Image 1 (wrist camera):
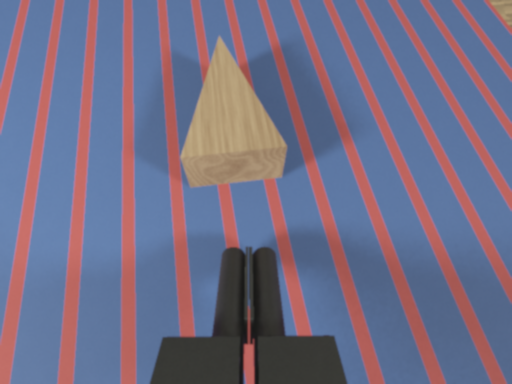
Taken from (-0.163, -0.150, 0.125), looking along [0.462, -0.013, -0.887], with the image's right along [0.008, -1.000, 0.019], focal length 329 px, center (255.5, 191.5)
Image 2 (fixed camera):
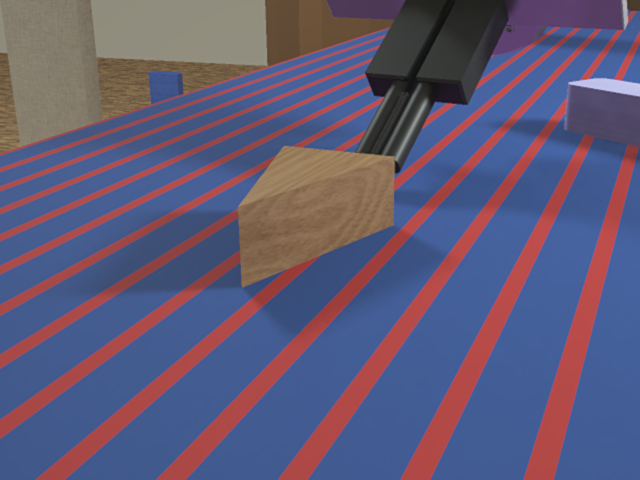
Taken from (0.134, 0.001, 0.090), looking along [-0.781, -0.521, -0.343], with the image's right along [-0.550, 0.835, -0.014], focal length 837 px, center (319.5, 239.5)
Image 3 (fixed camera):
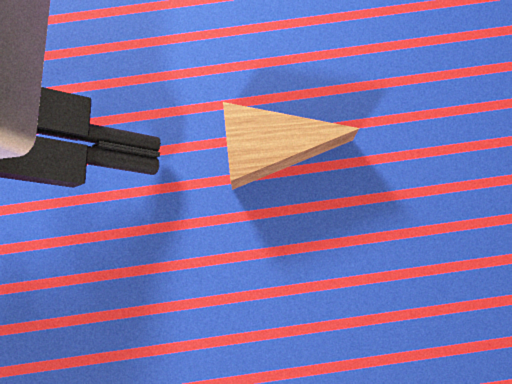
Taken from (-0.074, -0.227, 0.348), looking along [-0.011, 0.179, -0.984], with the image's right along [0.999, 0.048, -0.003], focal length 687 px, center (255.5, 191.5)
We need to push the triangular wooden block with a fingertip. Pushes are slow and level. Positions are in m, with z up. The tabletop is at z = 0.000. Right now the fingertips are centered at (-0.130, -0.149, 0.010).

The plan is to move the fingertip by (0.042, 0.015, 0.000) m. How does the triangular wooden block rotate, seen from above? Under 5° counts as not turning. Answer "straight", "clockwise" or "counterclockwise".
clockwise

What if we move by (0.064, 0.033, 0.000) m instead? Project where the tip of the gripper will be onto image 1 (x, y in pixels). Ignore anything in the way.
(178, 116)
